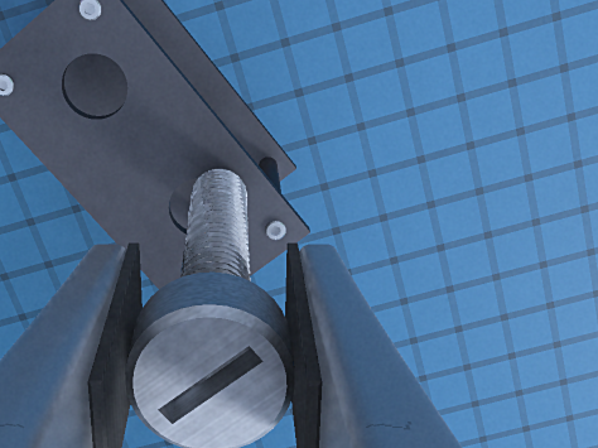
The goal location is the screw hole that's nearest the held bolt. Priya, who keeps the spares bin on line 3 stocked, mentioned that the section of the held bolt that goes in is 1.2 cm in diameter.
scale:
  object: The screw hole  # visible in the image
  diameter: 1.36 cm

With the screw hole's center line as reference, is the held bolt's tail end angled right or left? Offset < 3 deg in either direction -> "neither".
neither
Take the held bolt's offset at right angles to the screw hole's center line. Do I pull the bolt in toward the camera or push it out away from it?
Push it out away from the camera, 4 mm.
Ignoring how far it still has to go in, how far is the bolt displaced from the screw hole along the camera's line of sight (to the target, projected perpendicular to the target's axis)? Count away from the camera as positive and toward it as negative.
-4 mm
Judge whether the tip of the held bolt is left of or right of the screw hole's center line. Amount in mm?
right, 4 mm
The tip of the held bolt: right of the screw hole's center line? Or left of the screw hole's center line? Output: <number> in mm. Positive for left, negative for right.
-4
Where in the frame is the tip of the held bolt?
(219, 193)
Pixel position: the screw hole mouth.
(199, 208)
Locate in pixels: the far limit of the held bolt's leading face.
(217, 218)
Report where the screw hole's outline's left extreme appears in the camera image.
(168, 205)
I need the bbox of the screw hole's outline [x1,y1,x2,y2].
[168, 178, 231, 237]
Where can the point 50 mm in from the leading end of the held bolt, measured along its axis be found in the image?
(214, 294)
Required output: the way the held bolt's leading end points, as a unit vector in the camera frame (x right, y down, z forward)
[0.00, -0.40, 0.92]
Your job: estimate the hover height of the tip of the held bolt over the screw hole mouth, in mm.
1 mm
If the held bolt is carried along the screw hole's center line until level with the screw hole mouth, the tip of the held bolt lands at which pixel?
(219, 192)
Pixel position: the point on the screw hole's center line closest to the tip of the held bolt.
(199, 210)
